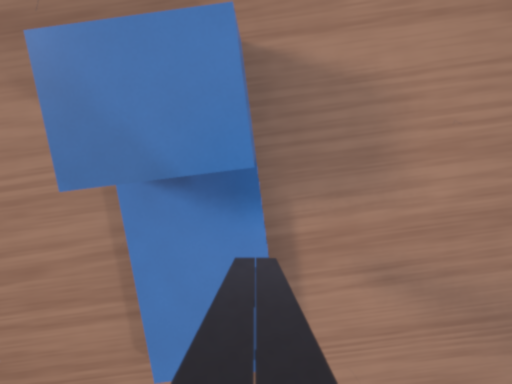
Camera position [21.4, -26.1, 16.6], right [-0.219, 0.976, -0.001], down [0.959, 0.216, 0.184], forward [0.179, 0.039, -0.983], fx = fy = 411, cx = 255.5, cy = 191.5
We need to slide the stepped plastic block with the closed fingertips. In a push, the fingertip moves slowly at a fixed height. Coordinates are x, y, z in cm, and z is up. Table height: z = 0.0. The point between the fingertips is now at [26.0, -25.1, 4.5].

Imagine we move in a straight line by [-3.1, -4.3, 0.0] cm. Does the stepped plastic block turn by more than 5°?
No.

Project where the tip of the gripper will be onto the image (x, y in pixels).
[133, 139]

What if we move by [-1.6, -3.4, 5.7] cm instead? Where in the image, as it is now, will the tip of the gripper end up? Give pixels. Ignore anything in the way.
[72, 262]

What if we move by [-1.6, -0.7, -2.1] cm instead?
[245, 199]

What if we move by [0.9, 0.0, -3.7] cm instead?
[250, 255]
